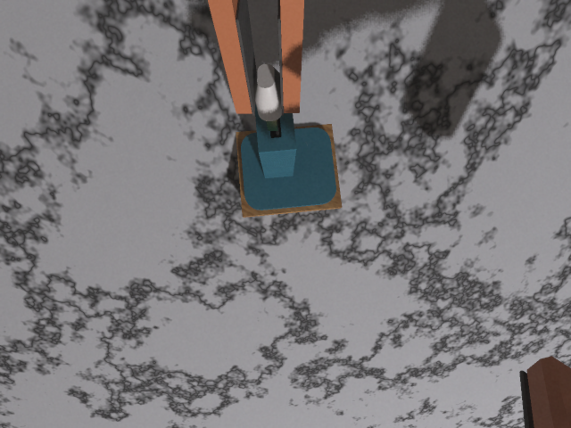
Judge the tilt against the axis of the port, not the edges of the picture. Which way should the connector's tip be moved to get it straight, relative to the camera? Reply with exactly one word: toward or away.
away
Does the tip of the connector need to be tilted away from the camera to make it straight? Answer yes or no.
yes
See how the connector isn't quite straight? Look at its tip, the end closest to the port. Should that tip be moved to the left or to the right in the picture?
Left
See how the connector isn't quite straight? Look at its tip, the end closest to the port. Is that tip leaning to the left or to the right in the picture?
Right
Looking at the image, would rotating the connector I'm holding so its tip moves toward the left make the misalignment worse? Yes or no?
No
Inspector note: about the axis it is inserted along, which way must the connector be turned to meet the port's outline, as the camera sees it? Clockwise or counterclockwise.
counterclockwise
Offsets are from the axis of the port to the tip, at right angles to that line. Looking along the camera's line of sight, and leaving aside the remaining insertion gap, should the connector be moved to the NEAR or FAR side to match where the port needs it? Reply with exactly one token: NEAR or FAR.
NEAR
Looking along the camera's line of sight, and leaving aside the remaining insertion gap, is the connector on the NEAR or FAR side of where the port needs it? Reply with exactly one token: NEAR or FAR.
FAR
